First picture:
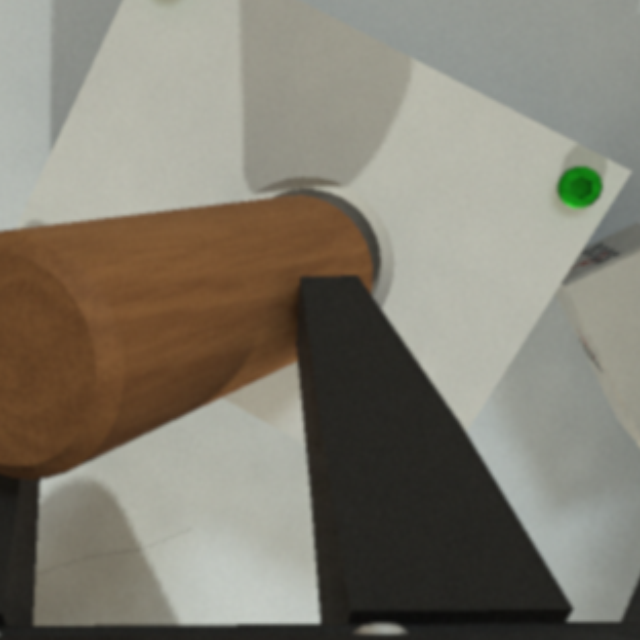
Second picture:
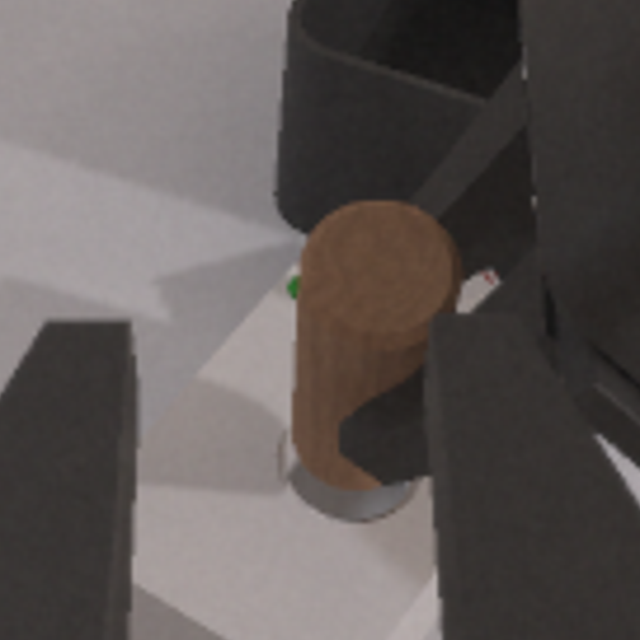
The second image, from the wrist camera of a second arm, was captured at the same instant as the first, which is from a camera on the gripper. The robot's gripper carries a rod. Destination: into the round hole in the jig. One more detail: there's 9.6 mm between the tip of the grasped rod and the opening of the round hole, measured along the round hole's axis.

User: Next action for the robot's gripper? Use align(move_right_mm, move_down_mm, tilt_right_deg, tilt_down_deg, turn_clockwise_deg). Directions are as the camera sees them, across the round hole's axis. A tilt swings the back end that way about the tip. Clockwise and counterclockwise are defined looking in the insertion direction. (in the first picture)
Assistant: align(0.0, 0.0, 17, 1, 0)

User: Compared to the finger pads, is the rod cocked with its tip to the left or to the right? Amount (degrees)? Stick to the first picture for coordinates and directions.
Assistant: right, 27°
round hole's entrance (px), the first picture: [304, 265]
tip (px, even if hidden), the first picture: [300, 273]
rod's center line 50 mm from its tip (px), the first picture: [146, 318]
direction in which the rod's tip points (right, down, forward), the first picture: [0.48, -0.16, 0.86]
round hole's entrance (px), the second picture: [350, 460]
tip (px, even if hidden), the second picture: [354, 432]
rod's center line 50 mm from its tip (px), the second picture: [370, 337]
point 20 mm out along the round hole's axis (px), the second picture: [360, 401]
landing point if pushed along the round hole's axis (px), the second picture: [350, 460]
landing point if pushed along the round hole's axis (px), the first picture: [304, 265]

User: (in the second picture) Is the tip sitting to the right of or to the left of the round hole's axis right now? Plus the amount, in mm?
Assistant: 0 mm
